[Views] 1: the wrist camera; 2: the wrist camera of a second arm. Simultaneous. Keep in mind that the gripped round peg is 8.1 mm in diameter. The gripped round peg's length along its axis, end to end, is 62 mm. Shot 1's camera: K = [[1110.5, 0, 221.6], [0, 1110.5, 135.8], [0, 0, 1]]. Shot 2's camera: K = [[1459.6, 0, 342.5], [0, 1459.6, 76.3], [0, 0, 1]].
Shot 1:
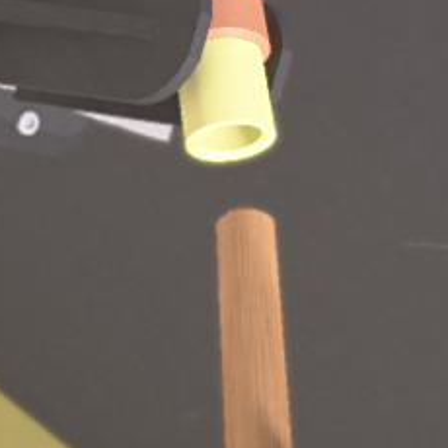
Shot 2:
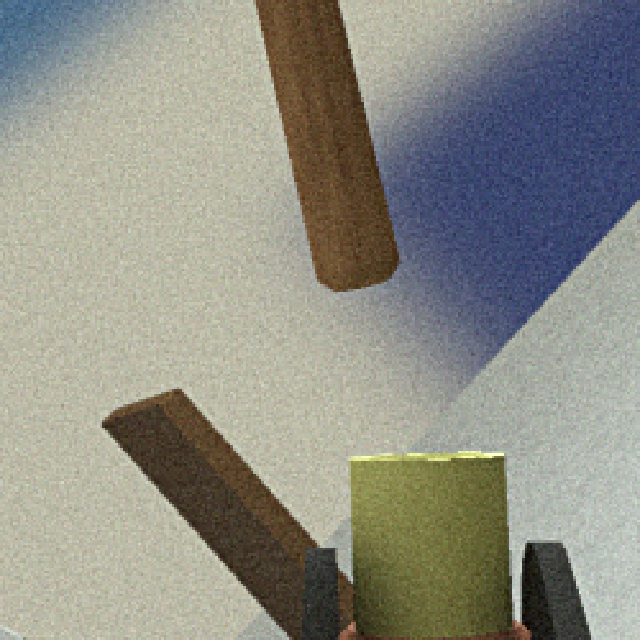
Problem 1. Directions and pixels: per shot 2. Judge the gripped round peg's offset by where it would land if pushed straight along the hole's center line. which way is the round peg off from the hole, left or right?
left
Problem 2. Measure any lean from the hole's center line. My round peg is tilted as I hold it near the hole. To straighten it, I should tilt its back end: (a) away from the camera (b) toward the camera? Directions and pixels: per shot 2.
b
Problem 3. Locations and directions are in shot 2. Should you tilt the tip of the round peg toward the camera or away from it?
away
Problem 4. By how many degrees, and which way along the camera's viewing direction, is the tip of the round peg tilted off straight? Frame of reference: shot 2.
3° toward the camera
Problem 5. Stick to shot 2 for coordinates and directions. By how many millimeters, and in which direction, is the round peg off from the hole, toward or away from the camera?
4.5 mm away from the camera
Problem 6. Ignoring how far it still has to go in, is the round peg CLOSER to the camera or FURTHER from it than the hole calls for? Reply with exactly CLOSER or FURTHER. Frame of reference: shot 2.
FURTHER
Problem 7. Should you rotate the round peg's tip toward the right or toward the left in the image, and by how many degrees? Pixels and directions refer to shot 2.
Toward the left, 11°
